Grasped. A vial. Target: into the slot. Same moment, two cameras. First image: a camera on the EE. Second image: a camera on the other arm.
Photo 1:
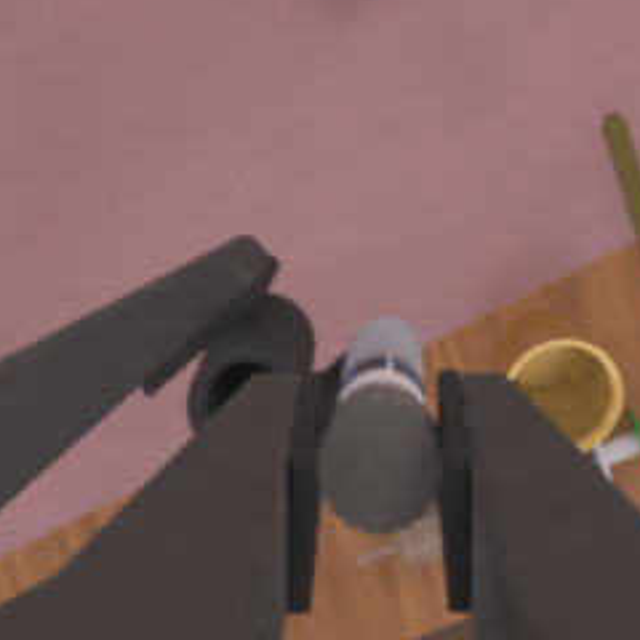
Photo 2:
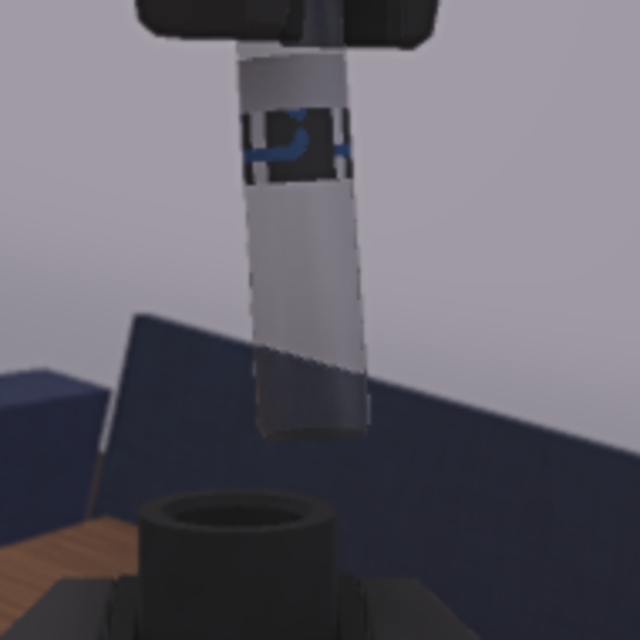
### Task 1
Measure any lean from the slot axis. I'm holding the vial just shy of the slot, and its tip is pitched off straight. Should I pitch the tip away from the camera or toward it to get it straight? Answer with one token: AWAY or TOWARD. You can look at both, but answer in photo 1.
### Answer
TOWARD

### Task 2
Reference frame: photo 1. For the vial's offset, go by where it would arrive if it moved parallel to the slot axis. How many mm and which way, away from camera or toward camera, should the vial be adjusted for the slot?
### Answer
9.5 mm away from the camera.

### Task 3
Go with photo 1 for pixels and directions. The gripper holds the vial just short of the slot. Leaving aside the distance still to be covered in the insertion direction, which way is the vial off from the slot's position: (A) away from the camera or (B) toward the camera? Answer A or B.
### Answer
B

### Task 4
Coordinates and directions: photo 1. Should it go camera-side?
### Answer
No.

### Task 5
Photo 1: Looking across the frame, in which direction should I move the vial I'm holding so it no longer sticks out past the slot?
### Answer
To the left.

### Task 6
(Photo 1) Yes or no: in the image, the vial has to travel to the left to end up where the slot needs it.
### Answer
Yes

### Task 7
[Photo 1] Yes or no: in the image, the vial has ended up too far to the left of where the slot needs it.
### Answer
No
